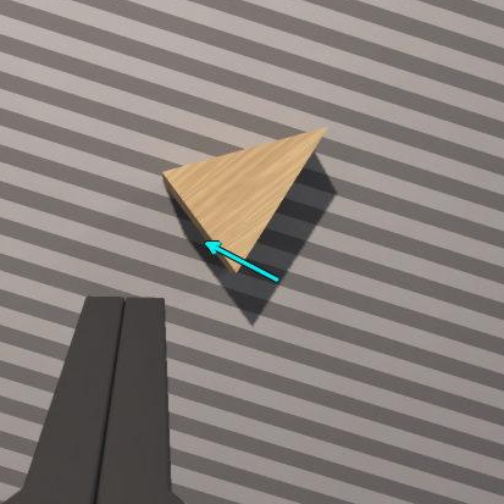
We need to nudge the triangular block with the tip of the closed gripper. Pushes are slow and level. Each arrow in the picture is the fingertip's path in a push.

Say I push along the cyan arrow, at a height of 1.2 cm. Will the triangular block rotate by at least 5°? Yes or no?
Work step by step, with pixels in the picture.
The push goes from (276, 279) to (207, 243).
In the picture, it goes mostly left.
The center of mass is at (237, 194).
The push's line passes below the center of mass.
Pushing left, below the center of mass, turns it clockwise.
Answer: Yes
